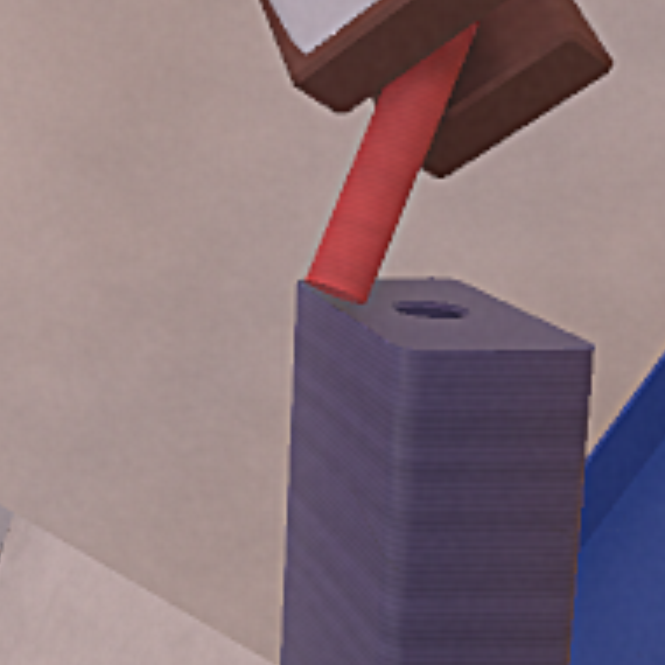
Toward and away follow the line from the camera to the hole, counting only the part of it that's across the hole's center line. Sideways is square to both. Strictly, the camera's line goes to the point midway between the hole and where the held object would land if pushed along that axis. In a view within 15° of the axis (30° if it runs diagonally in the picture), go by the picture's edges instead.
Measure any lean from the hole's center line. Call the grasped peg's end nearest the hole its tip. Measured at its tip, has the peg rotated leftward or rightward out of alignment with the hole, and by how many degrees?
Leftward, 17°

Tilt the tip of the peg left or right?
Right

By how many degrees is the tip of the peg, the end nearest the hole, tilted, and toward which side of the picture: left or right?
17° to the left

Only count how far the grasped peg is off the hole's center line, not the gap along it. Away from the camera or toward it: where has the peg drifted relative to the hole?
Toward it

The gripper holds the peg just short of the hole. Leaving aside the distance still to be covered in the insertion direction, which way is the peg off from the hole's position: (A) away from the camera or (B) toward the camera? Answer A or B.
B

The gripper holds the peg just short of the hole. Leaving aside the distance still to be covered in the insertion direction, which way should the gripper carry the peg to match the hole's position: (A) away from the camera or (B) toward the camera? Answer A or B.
A

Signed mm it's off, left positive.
7.1 mm

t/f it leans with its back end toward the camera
false

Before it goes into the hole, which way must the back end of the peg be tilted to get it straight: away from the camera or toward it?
The back end must be tilted 21° toward the camera.

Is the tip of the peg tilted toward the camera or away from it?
toward
